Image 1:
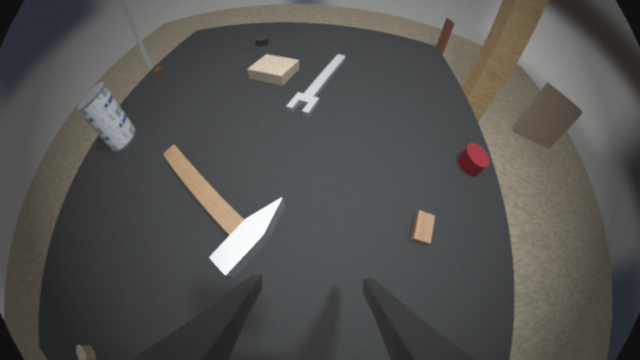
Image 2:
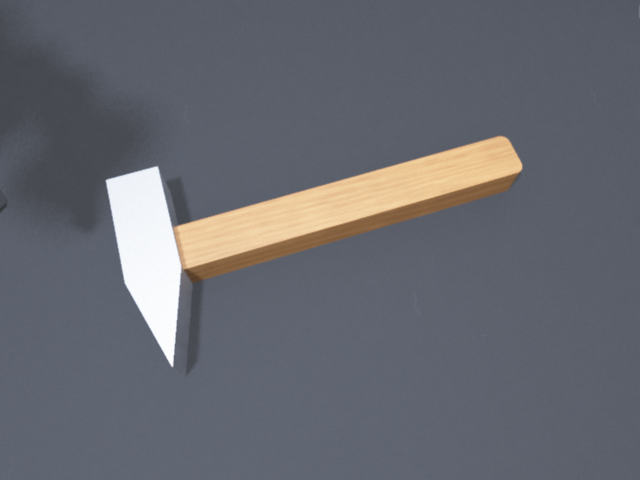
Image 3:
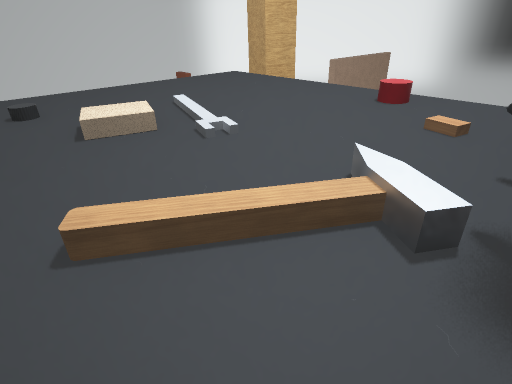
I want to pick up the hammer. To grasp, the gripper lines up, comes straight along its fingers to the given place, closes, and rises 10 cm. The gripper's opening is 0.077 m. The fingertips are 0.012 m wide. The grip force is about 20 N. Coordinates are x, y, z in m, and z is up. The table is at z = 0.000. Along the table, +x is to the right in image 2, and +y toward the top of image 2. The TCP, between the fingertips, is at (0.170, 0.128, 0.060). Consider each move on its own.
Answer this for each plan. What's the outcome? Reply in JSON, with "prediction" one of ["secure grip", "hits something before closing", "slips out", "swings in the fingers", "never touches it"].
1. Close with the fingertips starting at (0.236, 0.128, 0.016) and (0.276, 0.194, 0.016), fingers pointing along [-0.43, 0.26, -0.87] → {"prediction": "slips out"}
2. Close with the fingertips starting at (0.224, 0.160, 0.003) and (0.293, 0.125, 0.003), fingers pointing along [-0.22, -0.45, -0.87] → {"prediction": "hits something before closing"}
